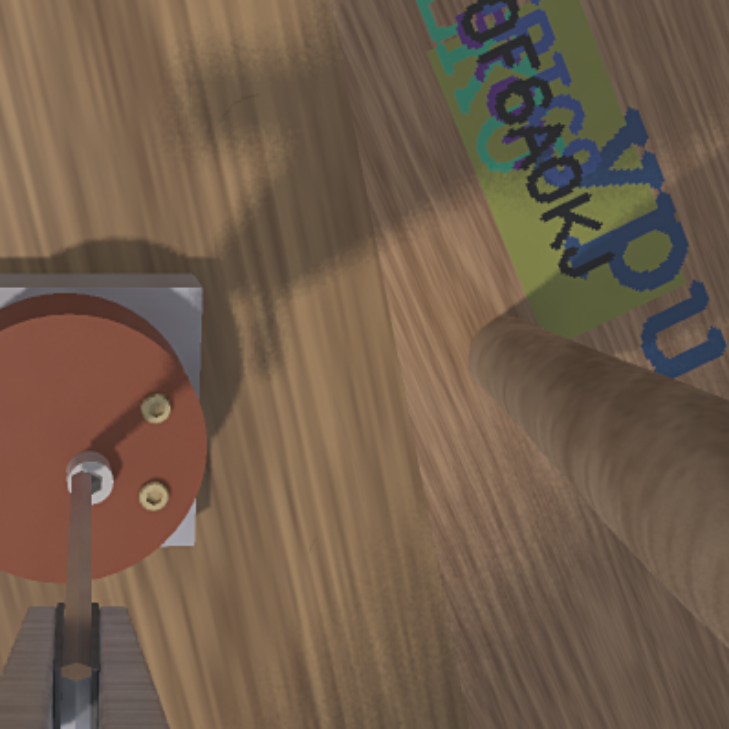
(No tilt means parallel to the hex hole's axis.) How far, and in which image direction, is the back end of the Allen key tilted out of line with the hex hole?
4° to the left

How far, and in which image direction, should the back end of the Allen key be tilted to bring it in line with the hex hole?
4° to the right

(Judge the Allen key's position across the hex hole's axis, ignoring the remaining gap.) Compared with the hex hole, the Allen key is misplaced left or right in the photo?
Left

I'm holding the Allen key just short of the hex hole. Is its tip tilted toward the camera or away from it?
Away from the camera.

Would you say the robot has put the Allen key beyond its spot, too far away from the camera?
No

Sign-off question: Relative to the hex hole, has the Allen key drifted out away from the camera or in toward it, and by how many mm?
In toward the camera, 2.6 mm

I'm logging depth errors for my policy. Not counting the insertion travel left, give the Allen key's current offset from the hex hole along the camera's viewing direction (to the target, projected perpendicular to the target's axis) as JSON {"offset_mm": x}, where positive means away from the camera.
{"offset_mm": -2.6}
